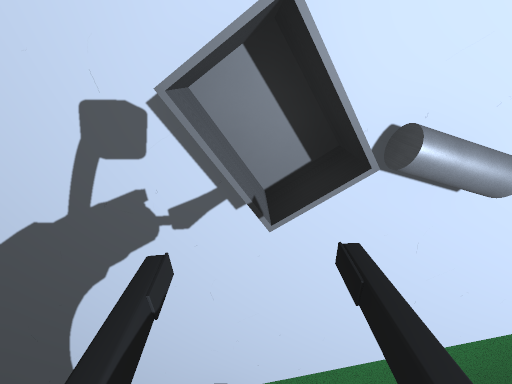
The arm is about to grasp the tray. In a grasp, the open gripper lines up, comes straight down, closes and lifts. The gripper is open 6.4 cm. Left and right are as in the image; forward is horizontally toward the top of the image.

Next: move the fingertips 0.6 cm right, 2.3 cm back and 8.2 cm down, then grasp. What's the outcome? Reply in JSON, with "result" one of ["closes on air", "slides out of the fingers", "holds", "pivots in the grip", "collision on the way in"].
{"result": "collision on the way in"}

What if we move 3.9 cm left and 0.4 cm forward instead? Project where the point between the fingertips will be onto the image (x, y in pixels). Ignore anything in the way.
[150, 253]

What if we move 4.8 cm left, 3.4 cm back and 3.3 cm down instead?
[169, 265]

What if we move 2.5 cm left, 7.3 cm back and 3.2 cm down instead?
[214, 311]
